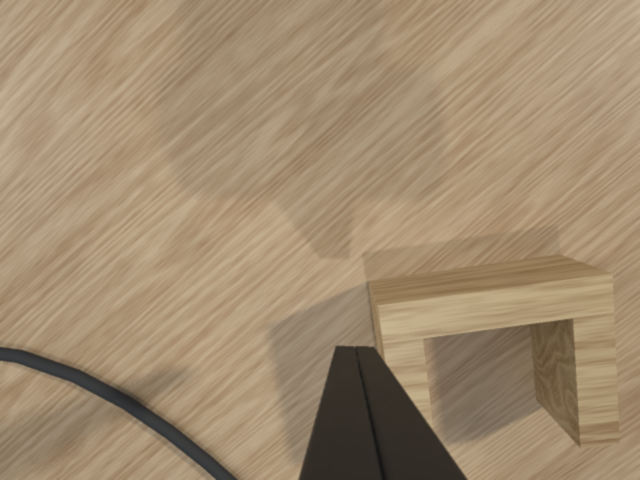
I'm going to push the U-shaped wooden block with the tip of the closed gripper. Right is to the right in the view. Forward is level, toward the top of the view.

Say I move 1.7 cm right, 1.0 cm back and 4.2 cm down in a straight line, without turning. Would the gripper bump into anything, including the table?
Yes
